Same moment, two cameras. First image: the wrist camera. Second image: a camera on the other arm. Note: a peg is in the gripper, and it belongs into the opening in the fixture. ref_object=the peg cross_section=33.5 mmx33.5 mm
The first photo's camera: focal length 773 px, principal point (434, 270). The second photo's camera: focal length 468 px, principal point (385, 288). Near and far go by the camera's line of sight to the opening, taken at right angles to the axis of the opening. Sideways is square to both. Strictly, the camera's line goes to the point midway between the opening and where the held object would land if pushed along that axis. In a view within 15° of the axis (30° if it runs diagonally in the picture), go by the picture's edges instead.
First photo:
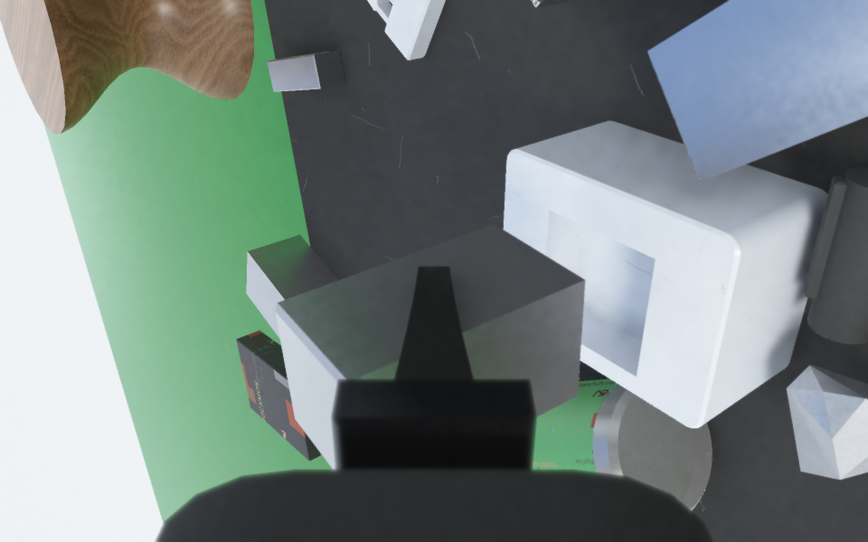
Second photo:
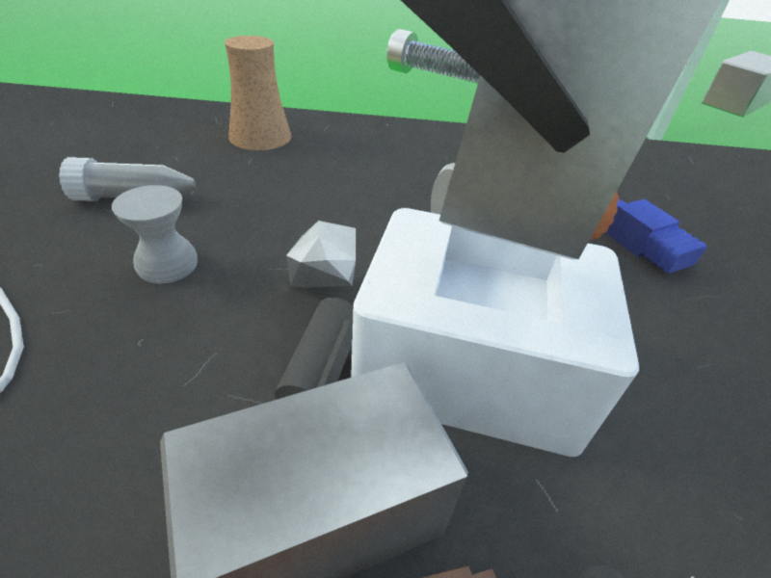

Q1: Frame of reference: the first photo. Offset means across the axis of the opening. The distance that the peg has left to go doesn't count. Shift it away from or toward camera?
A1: Away
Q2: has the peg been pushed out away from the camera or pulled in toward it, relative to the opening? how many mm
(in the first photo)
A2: pulled in toward the camera, 7.2 mm
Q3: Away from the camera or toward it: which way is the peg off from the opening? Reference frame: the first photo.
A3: toward
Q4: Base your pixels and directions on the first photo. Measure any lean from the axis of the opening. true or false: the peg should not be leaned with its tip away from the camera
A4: false
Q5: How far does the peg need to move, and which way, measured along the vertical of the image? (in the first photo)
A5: 2.5 mm toward the bottom
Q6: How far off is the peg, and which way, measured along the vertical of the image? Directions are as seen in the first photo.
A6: 2.5 mm toward the top
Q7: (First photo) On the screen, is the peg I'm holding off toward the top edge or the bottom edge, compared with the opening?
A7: top
